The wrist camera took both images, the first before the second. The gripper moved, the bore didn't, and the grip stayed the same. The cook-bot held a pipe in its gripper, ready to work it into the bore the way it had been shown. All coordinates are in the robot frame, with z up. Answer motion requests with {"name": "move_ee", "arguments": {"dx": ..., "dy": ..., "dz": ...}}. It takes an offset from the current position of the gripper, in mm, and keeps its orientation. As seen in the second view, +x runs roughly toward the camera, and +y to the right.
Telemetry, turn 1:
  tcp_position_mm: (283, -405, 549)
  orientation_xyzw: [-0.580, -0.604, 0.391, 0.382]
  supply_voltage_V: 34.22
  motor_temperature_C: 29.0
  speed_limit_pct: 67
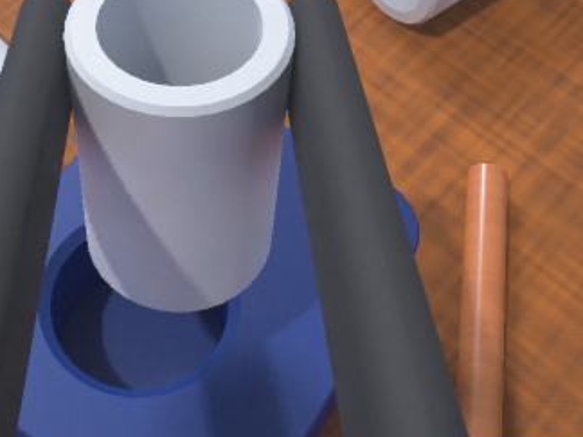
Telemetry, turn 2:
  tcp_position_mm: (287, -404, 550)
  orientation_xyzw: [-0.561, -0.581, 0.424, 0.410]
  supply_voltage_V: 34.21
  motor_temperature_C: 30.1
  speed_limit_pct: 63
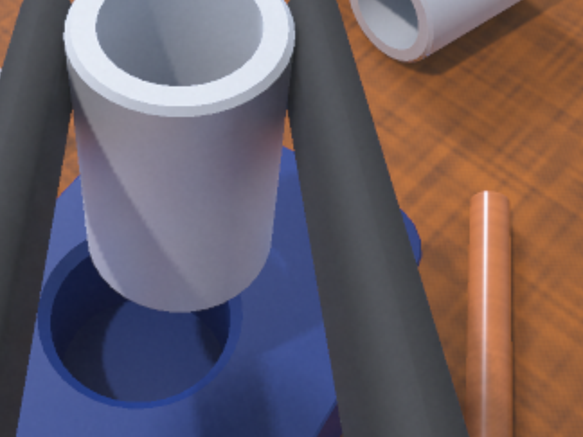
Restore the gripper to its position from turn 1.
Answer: {"name": "move_ee", "arguments": {"dx": -4, "dy": -1, "dz": -1}}
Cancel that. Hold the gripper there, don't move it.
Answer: {"name": "move_ee", "arguments": {"dx": 0, "dy": 0, "dz": 0}}
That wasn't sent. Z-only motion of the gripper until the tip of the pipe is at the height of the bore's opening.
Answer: {"name": "move_ee", "arguments": {"dx": 0, "dy": 0, "dz": -24}}
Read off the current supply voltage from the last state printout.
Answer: 34.21 V
